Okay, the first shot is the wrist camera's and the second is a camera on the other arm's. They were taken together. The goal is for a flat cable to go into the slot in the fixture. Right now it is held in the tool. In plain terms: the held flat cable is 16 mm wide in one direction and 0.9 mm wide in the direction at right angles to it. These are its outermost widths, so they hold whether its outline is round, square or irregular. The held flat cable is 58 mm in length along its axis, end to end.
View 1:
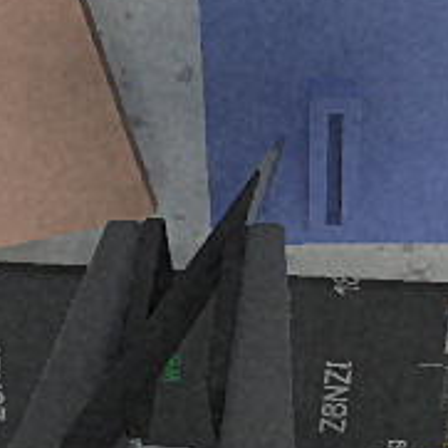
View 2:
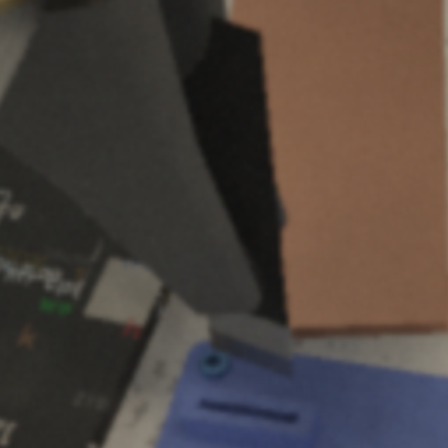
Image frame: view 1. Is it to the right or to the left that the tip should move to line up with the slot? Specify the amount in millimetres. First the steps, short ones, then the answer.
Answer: Tip at [267, 184], slot at [334, 171]
Gap along the axis ≈ 0.9 mm
Pushed straight in, it lands at [268, 181]
Its miss has a component of 66.5 px to the left
Scale that way ≈ 7.48 px/mm
Offset = 66.5 / 7.48 = 8.9 mm
So: 8.9 mm right
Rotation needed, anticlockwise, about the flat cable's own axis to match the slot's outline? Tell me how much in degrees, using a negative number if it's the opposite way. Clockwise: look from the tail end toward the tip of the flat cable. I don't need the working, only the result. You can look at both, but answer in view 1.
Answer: 17
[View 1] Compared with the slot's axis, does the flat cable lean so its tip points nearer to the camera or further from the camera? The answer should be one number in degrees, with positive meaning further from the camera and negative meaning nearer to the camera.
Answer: 1
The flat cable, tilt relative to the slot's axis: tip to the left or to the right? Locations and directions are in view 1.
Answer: Right
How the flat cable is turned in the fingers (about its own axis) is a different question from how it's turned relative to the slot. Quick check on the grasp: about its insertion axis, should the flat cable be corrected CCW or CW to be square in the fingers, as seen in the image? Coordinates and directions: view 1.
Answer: CCW
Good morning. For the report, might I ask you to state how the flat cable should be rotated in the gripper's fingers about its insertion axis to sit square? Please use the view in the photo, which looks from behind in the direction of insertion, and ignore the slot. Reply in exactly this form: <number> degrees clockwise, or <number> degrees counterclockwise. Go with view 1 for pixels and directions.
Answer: 17 degrees counterclockwise
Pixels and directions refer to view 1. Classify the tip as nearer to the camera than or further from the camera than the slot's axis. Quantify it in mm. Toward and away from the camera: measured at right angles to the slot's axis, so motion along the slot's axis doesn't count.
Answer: 1.3 mm further
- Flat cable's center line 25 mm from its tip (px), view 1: [197, 287]
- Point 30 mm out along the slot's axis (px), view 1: [343, 305]
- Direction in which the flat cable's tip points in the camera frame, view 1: [0.25, -0.46, 0.85]
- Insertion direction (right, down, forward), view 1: [-0.04, -0.49, 0.87]
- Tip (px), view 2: [252, 362]
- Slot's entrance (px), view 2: [248, 410]
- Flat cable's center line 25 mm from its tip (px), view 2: [236, 229]
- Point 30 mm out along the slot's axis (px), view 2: [208, 290]
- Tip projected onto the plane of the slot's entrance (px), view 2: [254, 365]
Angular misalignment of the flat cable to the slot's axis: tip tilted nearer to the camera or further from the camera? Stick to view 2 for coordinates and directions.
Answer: Nearer
